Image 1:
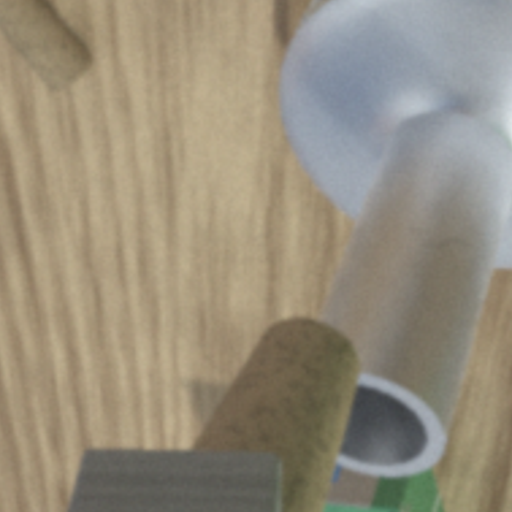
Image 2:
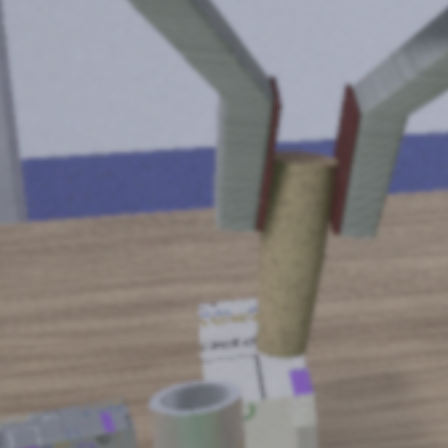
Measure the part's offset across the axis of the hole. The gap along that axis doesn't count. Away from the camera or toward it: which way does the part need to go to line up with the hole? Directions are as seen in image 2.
toward
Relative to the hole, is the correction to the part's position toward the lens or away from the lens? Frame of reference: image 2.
Toward the lens
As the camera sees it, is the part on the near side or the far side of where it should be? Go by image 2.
the far side
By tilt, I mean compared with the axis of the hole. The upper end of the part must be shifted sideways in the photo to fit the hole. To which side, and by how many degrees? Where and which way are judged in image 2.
Left, 10°
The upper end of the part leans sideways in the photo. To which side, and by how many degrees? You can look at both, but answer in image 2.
Right, 10°
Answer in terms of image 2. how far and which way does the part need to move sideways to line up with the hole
15.8 mm left
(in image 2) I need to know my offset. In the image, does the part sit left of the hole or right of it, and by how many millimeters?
Right of it, 15.8 mm
